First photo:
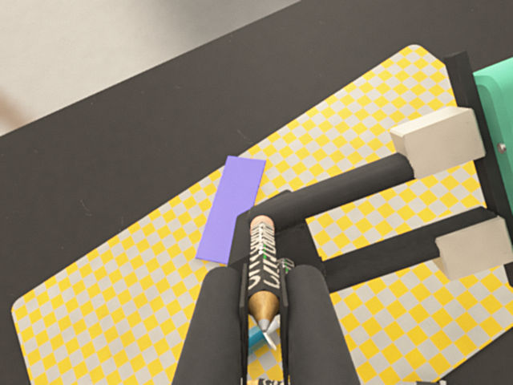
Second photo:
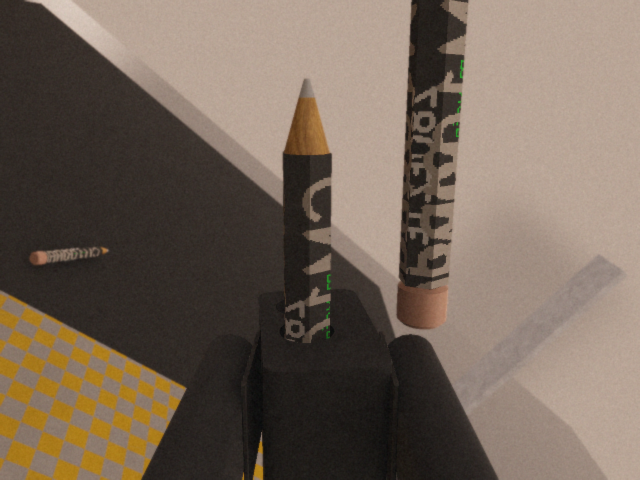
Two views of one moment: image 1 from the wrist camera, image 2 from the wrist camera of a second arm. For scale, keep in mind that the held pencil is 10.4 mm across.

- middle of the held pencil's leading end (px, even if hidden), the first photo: (262, 226)
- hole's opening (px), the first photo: (258, 283)
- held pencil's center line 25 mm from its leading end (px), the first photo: (262, 244)
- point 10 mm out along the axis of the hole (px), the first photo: (258, 292)
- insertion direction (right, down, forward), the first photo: [0.01, -0.22, 0.98]
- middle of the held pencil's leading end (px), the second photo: (420, 321)
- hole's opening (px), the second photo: (300, 306)
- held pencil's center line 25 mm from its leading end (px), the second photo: (427, 205)
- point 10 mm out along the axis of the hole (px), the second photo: (300, 265)
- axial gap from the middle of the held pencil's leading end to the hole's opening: 1.7 mm
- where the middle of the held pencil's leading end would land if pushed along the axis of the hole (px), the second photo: (420, 328)
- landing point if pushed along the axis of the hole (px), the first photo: (262, 225)
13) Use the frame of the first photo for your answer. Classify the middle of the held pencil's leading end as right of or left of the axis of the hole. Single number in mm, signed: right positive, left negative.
+1.9
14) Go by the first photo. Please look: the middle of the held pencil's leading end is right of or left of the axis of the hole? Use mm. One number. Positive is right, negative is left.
+1.9
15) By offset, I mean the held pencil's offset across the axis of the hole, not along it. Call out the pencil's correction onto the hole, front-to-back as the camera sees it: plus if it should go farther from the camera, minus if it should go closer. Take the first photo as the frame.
+28.6 mm
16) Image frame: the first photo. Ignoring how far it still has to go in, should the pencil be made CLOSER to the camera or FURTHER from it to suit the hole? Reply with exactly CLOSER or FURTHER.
FURTHER
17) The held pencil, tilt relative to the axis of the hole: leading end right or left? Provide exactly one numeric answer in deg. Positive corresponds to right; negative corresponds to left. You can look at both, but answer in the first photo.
0
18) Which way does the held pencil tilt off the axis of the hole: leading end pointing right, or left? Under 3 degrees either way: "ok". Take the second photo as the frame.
ok
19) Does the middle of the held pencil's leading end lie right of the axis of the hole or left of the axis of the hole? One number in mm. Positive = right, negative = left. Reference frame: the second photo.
+26.8
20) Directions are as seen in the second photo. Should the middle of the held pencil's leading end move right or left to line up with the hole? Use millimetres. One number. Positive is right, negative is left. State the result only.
-26.8
